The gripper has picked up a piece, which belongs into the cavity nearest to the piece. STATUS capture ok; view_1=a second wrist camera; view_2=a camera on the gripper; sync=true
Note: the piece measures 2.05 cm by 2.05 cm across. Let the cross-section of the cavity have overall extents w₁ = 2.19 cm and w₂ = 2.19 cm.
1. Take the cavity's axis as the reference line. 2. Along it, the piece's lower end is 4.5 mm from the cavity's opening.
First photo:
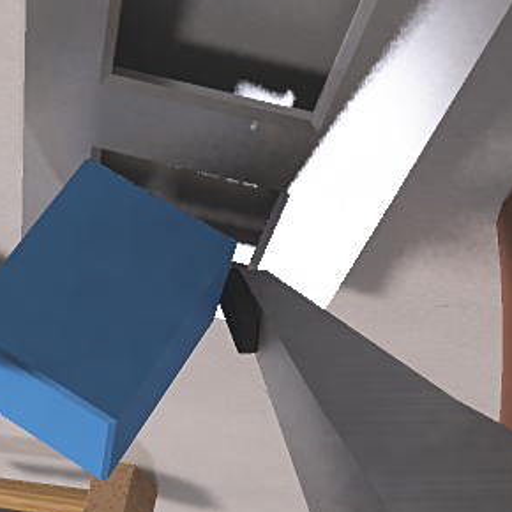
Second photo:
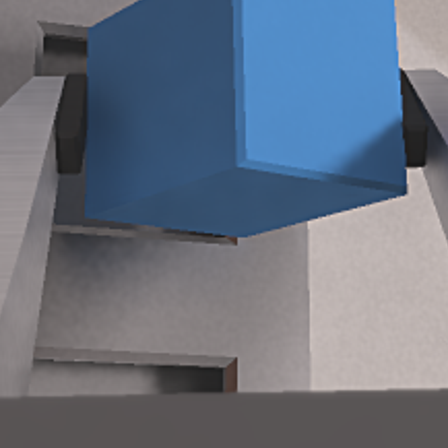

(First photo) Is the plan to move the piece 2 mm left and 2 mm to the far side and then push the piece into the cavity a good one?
No. That move goes the wrong way. Tilt the piece's rear end 19° right, pivoting on its leading end. Roll it 2° clockwise, as seen from its rear end. Shift the piece 2 mm right and 2 mm to the far side. Then guide it straight in.
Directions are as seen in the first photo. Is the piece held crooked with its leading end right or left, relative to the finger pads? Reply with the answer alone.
right
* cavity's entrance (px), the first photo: (177, 219)
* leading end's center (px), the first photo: (155, 239)
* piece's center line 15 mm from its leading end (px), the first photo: (89, 330)
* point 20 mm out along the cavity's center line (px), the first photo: (143, 360)
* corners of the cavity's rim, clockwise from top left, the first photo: (99, 152), (280, 195), (245, 278), (88, 239)
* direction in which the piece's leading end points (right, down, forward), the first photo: [0.56, -0.72, 0.40]
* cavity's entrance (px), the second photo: (136, 132)
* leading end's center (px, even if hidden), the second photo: (164, 136)
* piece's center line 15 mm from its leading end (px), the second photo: (248, 102)
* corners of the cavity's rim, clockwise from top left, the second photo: (45, 30), (230, 51), (229, 236), (34, 220)
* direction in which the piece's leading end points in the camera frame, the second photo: [-0.58, 0.28, 0.77]
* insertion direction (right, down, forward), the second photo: [-0.27, 0.34, 0.90]
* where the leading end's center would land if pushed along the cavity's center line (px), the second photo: (153, 146)
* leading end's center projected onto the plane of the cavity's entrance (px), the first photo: (162, 209)
